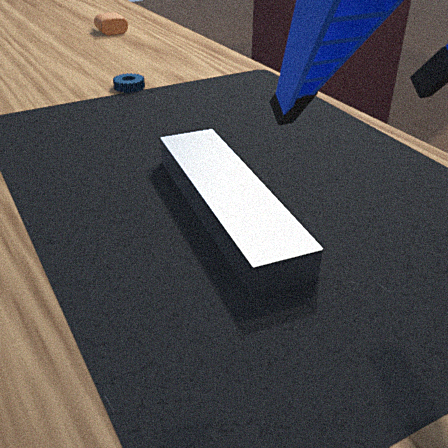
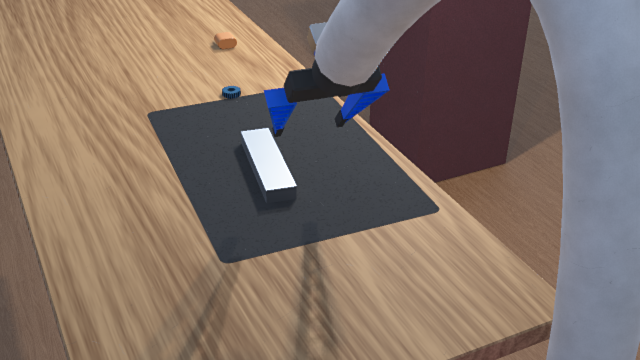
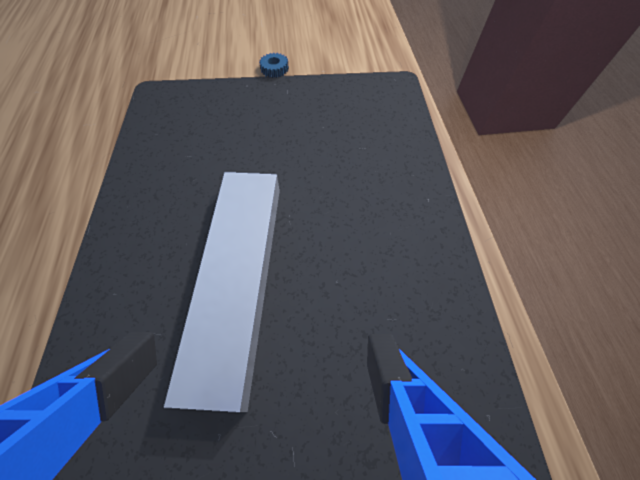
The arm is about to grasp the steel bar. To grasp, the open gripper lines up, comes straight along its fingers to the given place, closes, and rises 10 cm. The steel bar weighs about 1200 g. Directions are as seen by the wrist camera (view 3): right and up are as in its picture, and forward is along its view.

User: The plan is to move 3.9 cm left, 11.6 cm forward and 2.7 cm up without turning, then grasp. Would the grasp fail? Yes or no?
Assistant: No

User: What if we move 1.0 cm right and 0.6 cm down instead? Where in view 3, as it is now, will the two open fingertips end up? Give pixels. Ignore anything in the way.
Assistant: (181, 364) and (392, 366)

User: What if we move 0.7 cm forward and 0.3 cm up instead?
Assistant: (165, 334) and (364, 335)
